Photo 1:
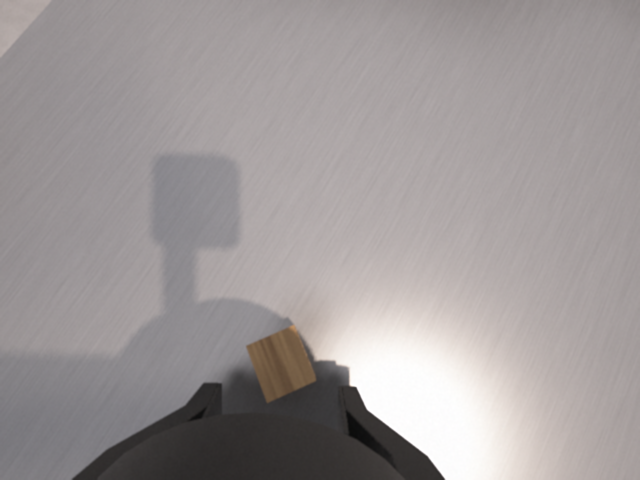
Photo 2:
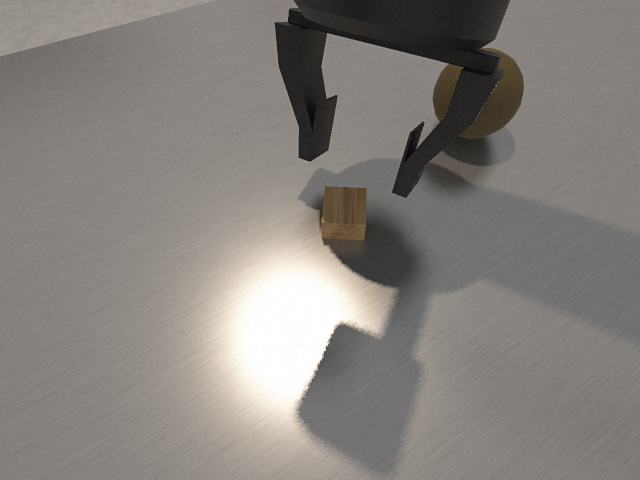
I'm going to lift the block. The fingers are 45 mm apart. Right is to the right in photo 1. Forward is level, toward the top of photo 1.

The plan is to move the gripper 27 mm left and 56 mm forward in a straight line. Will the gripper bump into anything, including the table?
No.
